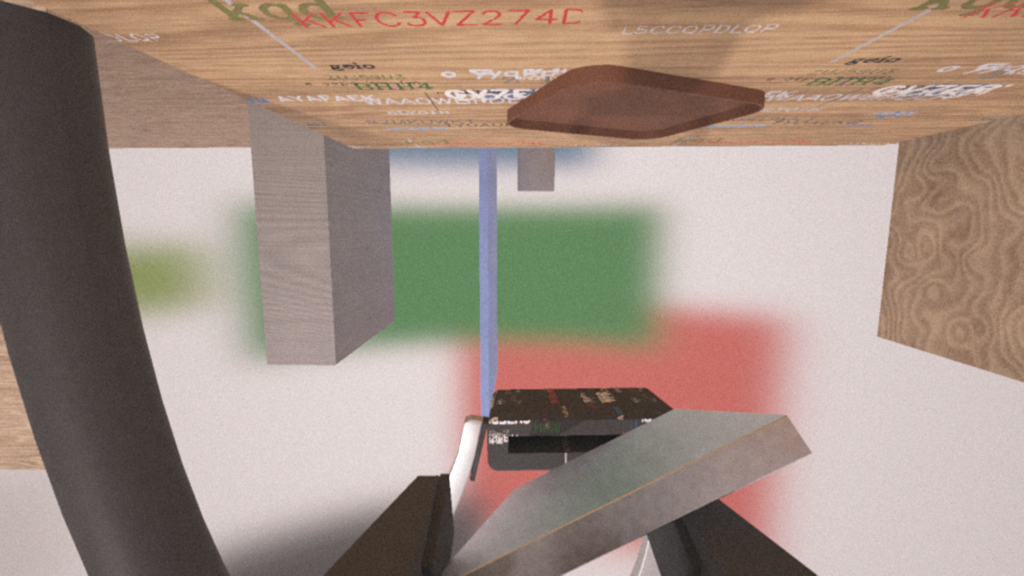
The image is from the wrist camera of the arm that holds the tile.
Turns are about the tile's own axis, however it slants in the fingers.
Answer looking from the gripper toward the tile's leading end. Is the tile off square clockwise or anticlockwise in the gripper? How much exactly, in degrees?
24.8° anticlockwise
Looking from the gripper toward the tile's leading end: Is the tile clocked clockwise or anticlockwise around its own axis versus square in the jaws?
Anticlockwise
